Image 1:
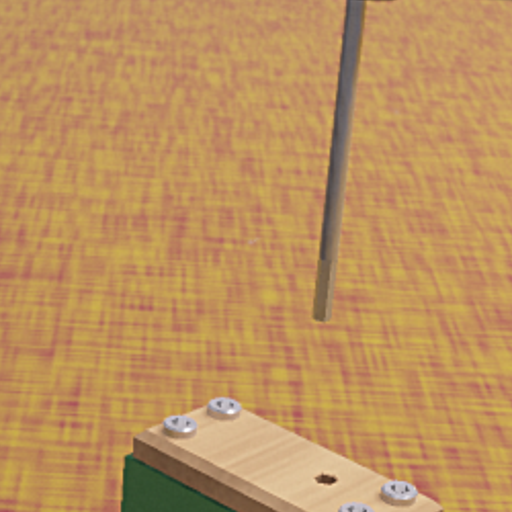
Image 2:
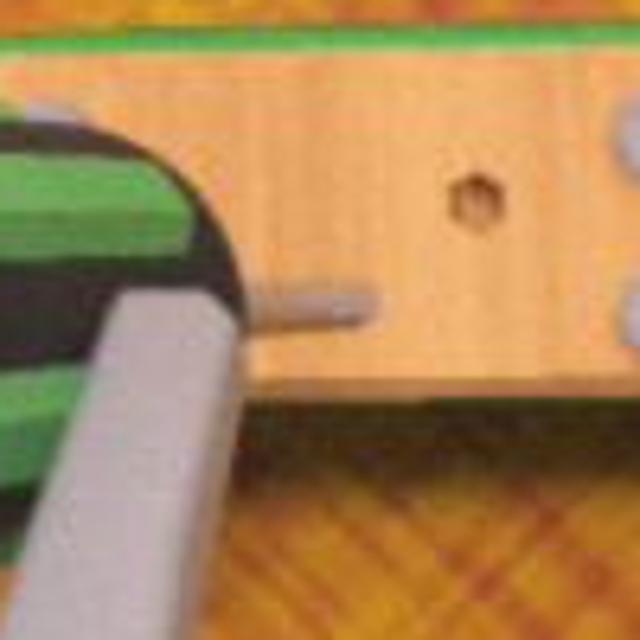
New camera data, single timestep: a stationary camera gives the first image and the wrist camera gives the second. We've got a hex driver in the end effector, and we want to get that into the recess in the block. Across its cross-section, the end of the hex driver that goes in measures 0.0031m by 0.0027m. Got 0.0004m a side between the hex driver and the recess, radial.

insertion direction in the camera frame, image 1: [-0.10, 0.90, 0.43]
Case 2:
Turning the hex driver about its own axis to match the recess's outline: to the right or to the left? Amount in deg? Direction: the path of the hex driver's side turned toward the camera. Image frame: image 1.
Hard to tell from this view: somewhere between 14° left and 17° right. A closer look or another angle would help.
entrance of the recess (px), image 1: (325, 478)
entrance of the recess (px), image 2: (475, 204)
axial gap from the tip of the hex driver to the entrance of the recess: 28.8 mm
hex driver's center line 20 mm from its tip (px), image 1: (335, 195)
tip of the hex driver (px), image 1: (321, 319)
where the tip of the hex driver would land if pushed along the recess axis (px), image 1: (302, 480)
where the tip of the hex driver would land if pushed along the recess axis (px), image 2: (445, 260)
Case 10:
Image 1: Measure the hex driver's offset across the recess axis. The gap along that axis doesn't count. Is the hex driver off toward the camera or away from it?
toward
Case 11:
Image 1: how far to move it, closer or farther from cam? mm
farther, 1.6 mm
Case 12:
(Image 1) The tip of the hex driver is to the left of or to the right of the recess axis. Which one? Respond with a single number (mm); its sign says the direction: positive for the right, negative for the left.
-3.7
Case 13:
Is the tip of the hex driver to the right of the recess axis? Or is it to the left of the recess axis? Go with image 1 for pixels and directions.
left
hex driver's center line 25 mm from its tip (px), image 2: (232, 310)
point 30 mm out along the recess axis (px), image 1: (345, 311)
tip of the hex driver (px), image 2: (357, 300)
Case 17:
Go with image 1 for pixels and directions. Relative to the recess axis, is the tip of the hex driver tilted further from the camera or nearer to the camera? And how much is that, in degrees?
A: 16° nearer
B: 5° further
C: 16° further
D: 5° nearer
D
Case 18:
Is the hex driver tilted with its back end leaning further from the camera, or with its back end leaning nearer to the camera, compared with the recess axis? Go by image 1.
further
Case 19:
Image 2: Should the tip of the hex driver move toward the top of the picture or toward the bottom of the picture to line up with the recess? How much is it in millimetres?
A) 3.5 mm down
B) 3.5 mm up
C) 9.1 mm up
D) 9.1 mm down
B
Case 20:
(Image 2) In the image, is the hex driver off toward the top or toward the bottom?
Bottom
